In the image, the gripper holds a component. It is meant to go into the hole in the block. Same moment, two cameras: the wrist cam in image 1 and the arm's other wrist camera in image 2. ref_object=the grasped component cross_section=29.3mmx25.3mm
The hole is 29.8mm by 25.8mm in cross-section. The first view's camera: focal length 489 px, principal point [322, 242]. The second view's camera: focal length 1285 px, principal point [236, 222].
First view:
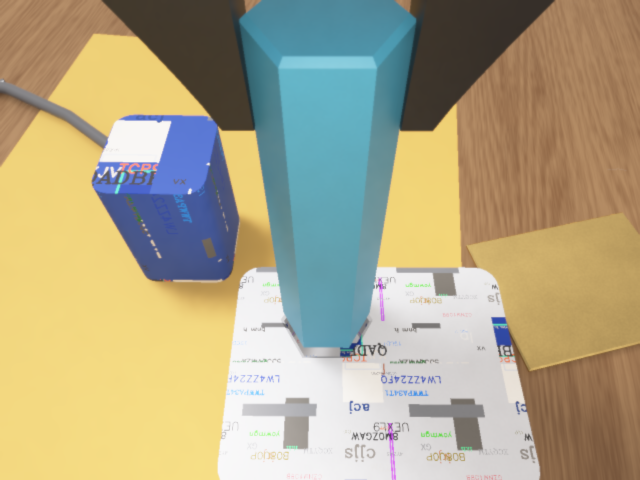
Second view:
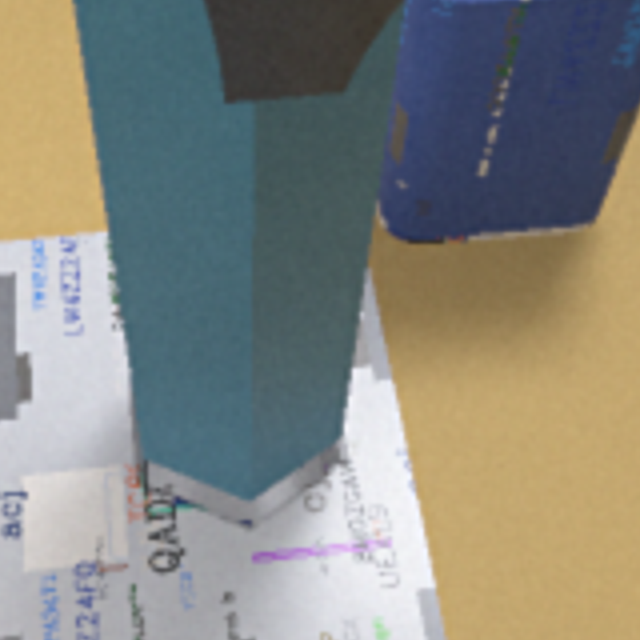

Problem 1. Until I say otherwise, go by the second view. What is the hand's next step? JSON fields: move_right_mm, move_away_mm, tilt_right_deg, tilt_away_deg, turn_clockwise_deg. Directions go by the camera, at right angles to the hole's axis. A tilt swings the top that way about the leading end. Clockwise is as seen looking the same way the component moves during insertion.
{"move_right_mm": -0.1, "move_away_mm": -0.1, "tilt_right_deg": 0, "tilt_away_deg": 0, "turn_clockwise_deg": 0}
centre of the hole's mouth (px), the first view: [326, 319]
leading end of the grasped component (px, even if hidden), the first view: [326, 313]
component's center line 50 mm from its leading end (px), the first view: [326, 225]
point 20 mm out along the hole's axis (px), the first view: [326, 291]
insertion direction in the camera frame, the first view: [0.01, 0.57, 0.82]
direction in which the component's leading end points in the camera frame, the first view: [0.00, 0.57, 0.82]
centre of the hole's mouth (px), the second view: [236, 416]
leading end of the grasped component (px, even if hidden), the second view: [236, 400]
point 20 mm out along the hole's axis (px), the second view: [235, 342]
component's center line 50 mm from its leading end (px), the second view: [234, 167]
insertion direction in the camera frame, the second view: [0.01, 0.57, 0.82]
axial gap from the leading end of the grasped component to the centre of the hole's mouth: 4.4 mm
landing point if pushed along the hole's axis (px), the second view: [236, 416]
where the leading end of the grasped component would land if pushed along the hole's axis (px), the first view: [326, 319]
